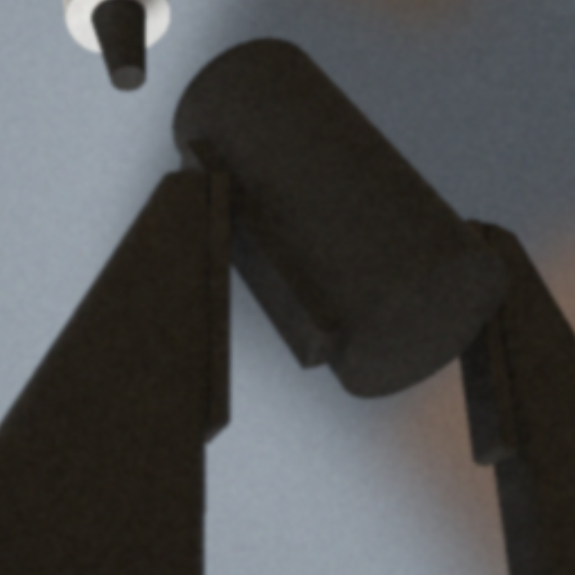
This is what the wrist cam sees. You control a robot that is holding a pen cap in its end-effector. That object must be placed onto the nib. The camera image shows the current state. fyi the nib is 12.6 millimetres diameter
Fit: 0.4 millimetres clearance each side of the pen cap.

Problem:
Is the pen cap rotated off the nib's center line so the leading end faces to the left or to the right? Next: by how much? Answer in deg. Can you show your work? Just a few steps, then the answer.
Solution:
Leading end at [245, 106]
30 mm back along its center line: [410, 310]
If it were straight, that would be at [309, 367]
The difference has a component of 107.0 px to the right
At about 11.76 px/mm, that's 107.0 / 11.76 = 9.1 mm
Its back end leans asin(9.1 / 30) = 18° that way, so its leading end points to the left
Answer: 18° left
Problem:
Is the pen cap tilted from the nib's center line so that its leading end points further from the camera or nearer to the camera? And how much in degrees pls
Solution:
7° further
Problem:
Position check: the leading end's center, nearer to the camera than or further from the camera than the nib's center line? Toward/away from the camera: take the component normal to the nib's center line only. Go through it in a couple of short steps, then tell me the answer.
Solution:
Leading end at [245, 106], nib at [128, 79]
Gap along the axis ≈ 6.2 mm
Pushed straight on, it lands at [234, 63]
Its miss has a component of 4.4 px further from the camera
Scale that way ≈ 6.64 px/mm
Offset = 4.4 / 6.64 = 0.7 mm
Answer: further
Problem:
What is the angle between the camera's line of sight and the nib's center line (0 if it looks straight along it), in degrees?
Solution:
46
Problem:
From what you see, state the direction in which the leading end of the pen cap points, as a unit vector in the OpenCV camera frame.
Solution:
[-0.49, -0.64, 0.59]
